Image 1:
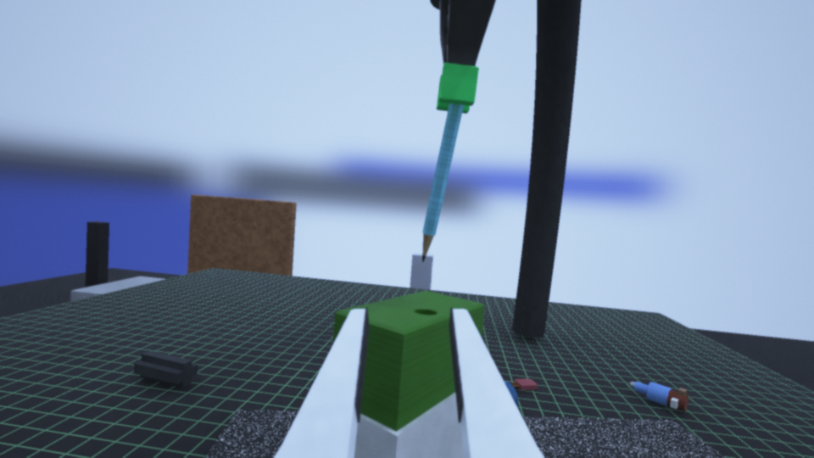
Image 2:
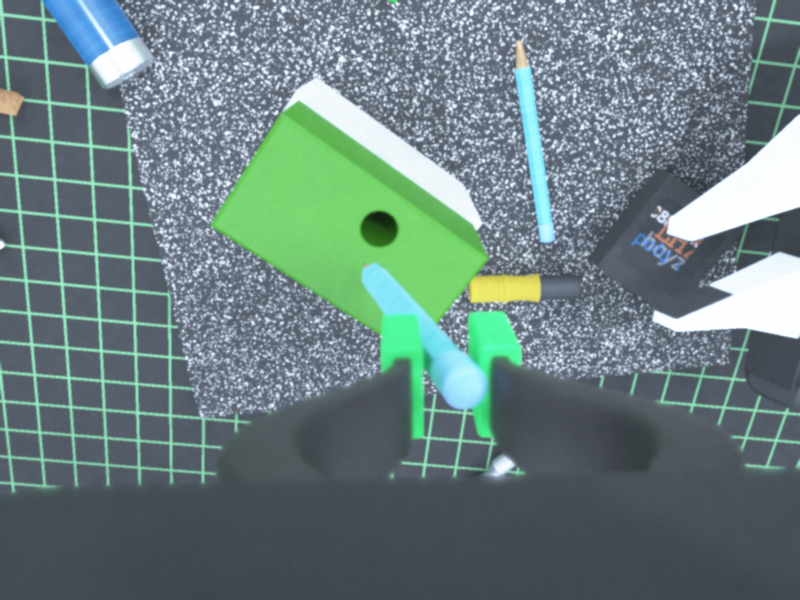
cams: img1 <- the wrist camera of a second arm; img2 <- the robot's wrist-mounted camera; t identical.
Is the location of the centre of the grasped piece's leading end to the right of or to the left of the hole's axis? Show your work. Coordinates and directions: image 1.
Leading end at (422, 261), hole at (425, 311)
Gap along the axis ≈ 25.6 mm
Pushed straight in, it lands at (419, 309)
Its miss has a component of 6.8 px left
Scale that way ≈ 1.88 px/mm
Offset = 6.8 / 1.88 = 3.6 mm
Final answer: Left
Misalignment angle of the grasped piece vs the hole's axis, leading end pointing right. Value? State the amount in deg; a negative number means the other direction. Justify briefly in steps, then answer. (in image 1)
Leading end at (422, 261)
50 mm back along its center line: (442, 169)
If it were straight, that would be at (430, 168)
The difference has a component of 12.4 px right
At about 1.94 px/mm, that's 12.4 / 1.94 = 6.4 mm
Its back end leans asin(6.4 / 50) = 7° that way, so its leading end points left
Final answer: -7
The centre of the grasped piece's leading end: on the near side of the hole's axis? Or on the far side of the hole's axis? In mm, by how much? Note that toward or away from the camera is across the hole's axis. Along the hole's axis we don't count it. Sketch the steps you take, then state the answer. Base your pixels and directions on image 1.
Image 1: leading end at (422, 261), hole at (425, 311)
Image 2: leading end at (364, 264), hole at (379, 229)
Let g be the gap along the axis, d the offset away from image 1's camera, and s the offset to the right in image 1
s ≈ -3.6 mm
In image 1 it looks 25.8 mm out along the axis: 0.97 g + 0.26 d = 25.8
In image 2 it looks -3.9 mm across the axis (right is positive): -1.0 d - 0.01 s = -3.9
Solving: g = 25.5 mm, d = 3.9 mm
Final answer: 3.9 mm to the far side
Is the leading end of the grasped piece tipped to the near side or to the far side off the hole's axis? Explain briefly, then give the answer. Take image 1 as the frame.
If it were straight, the grasped piece would be seen about 82° from end-on
It's seen about 72° from end-on
Its back end leans 82 - 72 = 10° to the near side, so its leading end points to the far side
Final answer: Far side
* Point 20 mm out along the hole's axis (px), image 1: (428, 274)
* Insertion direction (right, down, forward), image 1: [-0.08, 1.00, 0.06]
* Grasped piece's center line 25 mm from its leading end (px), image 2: (379, 283)
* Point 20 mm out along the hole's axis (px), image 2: (378, 247)
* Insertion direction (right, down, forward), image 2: [-0.02, -0.36, 0.93]
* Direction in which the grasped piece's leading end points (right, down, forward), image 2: [-0.21, -0.24, 0.95]
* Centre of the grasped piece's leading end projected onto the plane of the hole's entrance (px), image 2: (366, 239)
